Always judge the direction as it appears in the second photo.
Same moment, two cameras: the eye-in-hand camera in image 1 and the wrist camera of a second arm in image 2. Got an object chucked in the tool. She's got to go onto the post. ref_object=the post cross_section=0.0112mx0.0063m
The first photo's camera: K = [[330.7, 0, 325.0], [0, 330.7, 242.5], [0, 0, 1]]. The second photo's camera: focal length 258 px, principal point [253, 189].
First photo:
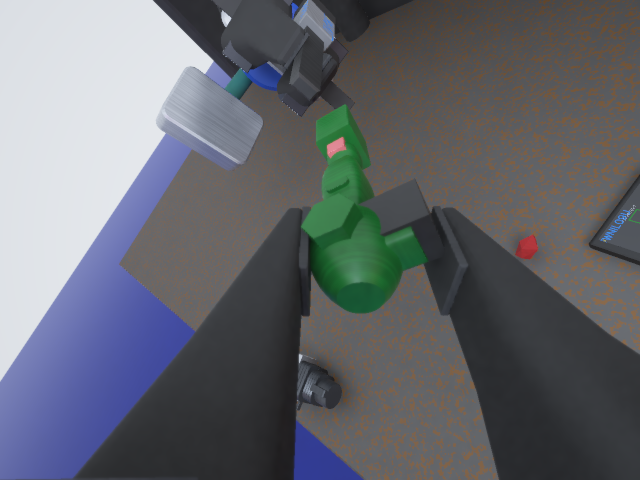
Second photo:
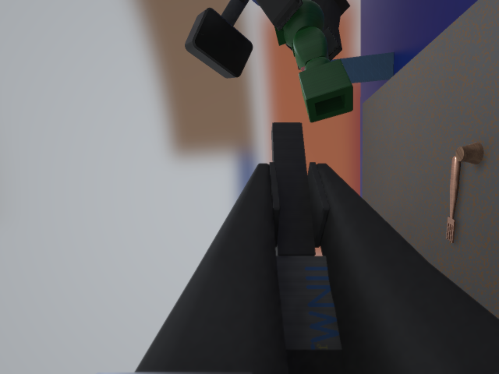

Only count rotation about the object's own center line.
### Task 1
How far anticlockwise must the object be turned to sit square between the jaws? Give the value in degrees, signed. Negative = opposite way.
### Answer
30.1
